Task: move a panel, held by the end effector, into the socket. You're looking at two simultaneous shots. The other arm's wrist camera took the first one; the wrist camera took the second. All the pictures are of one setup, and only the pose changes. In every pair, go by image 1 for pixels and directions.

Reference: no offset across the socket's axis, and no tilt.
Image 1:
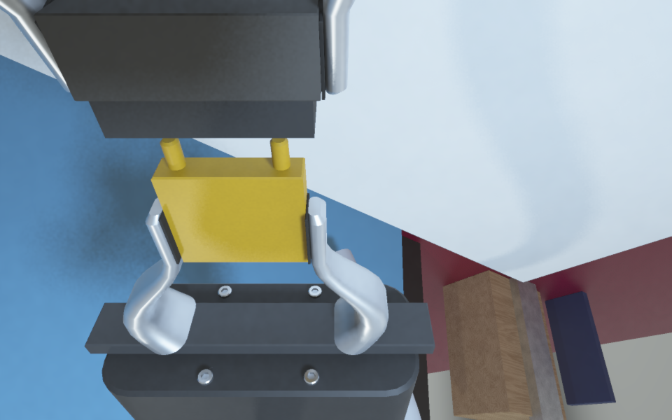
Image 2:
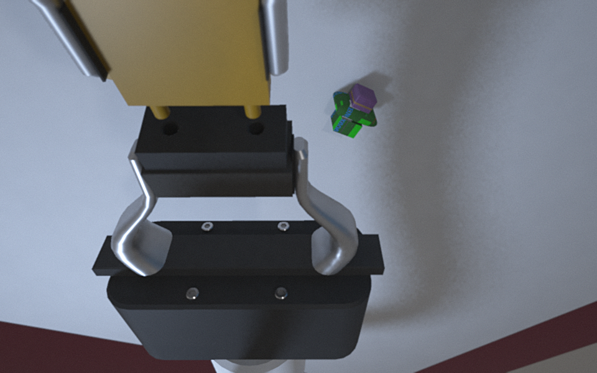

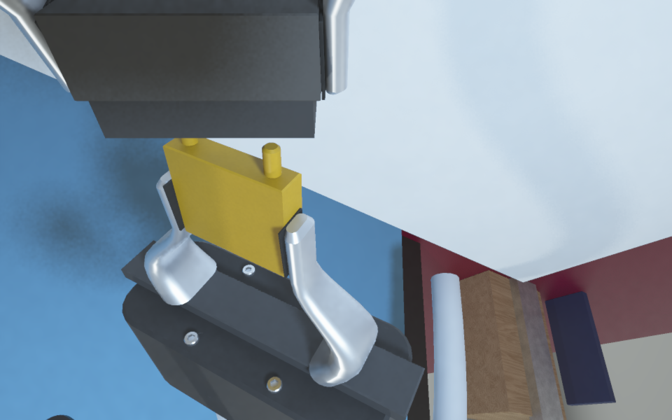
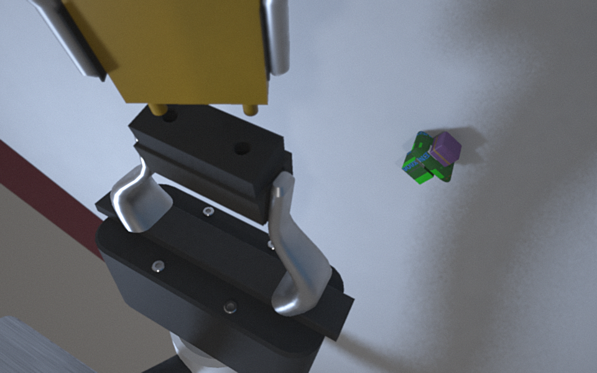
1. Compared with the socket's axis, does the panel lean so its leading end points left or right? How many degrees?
Right, 3°
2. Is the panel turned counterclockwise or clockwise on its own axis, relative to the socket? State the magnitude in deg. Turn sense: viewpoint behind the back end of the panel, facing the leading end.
Counterclockwise, 28°
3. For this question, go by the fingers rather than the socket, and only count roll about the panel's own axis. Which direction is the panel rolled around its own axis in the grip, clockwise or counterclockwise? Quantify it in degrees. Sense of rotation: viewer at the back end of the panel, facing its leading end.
0°
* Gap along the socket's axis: 5 mm

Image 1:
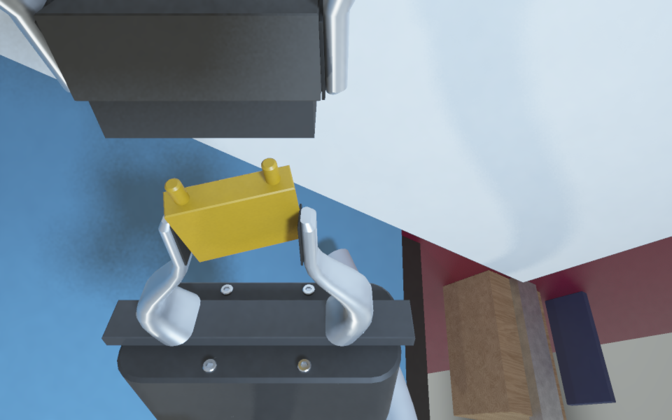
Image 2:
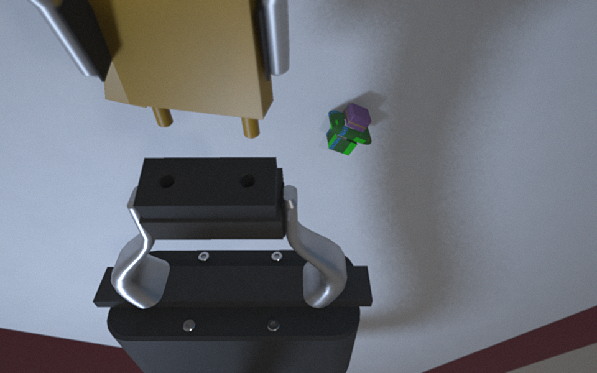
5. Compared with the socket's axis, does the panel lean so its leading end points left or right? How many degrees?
Left, 7°
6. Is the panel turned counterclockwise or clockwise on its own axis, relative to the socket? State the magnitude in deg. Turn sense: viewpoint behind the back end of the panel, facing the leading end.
Clockwise, 14°
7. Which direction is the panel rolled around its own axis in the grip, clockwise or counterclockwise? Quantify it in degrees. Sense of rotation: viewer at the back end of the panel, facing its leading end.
Clockwise, 14°
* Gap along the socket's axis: 19 mm
